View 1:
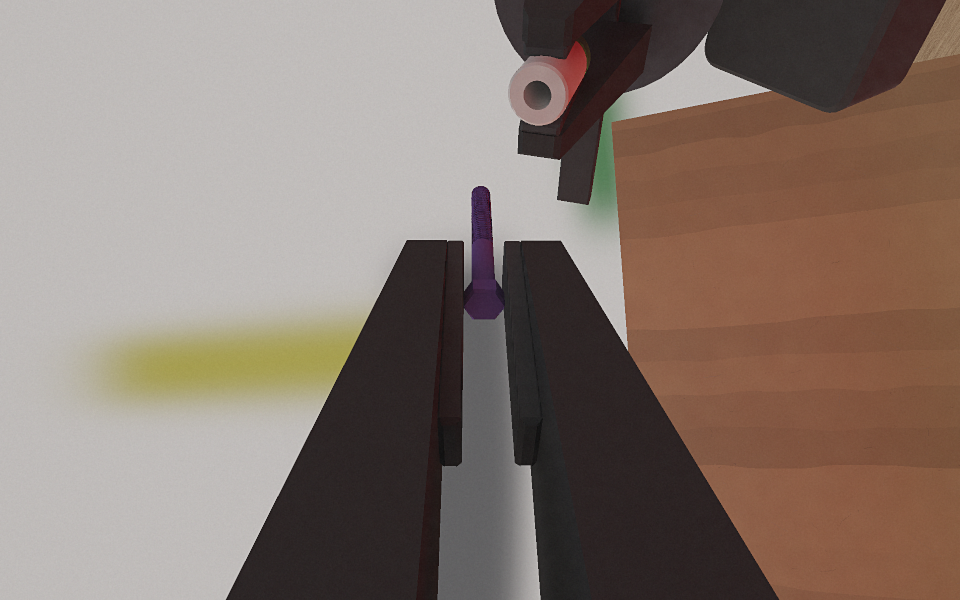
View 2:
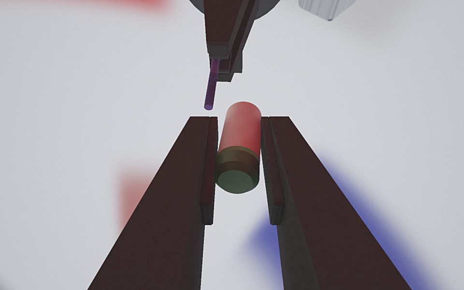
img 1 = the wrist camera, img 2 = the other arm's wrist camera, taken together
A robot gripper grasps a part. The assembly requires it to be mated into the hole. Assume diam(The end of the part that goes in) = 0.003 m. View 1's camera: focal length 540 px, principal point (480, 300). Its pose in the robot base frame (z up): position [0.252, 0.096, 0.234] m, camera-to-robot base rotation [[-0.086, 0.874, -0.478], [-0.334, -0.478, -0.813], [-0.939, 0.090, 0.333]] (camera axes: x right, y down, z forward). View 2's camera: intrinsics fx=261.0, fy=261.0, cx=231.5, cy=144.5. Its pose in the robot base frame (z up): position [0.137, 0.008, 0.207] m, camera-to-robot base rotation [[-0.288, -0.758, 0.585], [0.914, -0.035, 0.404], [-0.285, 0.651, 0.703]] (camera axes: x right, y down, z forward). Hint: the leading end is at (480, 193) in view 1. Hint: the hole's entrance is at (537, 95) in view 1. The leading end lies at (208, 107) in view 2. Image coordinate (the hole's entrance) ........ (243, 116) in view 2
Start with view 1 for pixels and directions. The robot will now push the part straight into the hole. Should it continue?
Not yet. Swing the part's rear end 18° to the left, pivoting on its leading end. Shift the part 5.5 mm to the right and 12.0 mm toward the top of the picture. Then guide it straight in.
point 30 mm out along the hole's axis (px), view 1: (478, 177)
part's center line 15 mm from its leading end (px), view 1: (482, 249)
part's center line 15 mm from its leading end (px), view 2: (213, 74)
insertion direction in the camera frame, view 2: [-0.11, 0.64, -0.76]
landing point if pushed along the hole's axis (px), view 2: (201, 129)
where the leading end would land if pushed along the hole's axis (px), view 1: (501, 163)
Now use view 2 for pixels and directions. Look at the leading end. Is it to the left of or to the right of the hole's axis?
left
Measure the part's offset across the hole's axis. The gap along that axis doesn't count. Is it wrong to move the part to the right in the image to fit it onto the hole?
No
